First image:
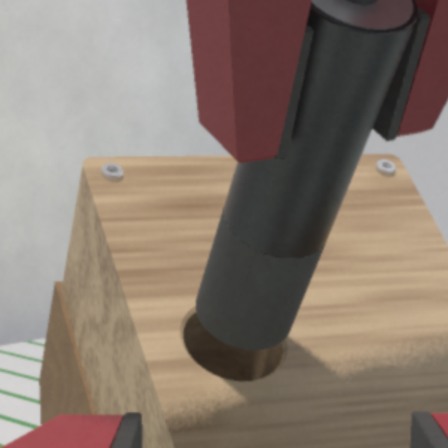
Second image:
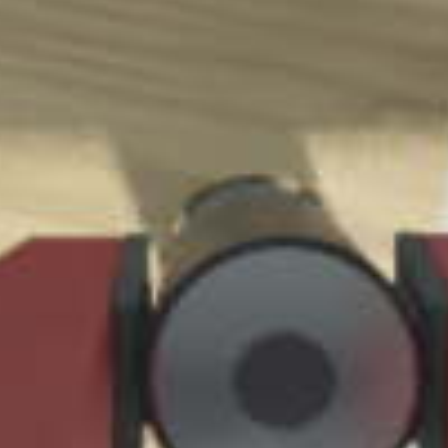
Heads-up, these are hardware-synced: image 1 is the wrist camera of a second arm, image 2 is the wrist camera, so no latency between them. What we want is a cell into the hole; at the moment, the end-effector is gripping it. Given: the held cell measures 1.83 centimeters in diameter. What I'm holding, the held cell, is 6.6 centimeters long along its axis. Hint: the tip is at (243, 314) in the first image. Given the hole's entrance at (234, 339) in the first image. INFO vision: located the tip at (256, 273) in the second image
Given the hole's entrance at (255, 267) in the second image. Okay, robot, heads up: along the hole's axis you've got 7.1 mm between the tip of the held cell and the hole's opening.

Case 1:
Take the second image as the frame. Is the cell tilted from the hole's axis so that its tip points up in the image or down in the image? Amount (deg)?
0°

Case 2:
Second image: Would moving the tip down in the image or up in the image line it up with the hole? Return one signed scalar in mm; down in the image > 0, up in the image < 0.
+0.1

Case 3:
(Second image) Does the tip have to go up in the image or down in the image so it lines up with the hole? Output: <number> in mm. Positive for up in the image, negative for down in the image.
-0.1

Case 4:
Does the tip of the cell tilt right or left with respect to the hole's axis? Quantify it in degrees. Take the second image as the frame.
0°

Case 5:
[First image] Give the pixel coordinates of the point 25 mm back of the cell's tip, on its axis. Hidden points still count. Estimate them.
(279, 210)

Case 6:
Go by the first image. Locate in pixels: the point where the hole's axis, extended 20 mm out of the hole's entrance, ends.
(261, 262)

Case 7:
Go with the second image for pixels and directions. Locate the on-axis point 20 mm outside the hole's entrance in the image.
(260, 288)

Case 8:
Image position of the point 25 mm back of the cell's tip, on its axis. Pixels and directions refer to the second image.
(264, 302)

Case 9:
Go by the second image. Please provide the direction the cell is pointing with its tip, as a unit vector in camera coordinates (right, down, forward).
[0.03, -0.12, 0.99]

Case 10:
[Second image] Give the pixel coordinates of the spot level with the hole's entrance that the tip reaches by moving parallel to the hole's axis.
(255, 266)

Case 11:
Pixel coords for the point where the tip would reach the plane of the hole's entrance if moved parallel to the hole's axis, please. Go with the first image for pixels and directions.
(234, 339)

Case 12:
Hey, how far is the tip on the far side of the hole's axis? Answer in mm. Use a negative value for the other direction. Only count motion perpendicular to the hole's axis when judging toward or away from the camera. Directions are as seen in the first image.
-0.1
